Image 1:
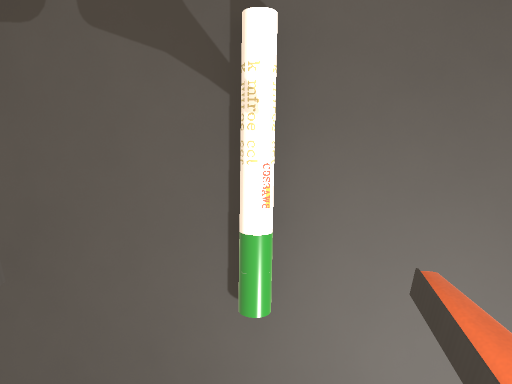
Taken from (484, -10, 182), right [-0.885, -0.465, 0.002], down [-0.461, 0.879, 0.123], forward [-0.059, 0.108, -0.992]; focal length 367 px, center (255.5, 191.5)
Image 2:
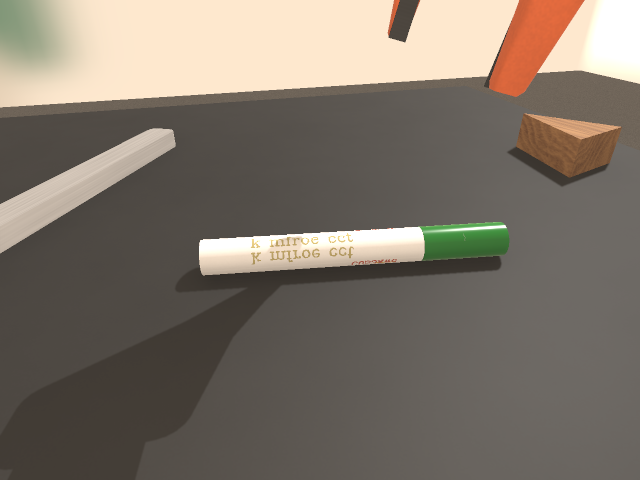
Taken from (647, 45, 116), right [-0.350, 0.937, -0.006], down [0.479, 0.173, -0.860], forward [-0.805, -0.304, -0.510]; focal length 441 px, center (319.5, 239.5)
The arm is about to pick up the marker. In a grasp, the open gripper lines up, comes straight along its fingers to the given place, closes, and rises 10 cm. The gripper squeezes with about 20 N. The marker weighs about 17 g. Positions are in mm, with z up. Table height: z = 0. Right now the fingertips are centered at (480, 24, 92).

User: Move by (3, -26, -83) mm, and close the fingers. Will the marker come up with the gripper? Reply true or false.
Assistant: true

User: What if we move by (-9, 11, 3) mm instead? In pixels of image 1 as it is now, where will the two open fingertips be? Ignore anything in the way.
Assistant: (10, 327) and (426, 341)

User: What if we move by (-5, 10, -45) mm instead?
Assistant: (84, 256) and (359, 266)

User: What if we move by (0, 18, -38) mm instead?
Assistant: (55, 275) and (341, 285)

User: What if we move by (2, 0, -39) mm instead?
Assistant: (70, 228) and (360, 238)

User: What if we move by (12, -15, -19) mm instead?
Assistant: (28, 185) and (377, 197)
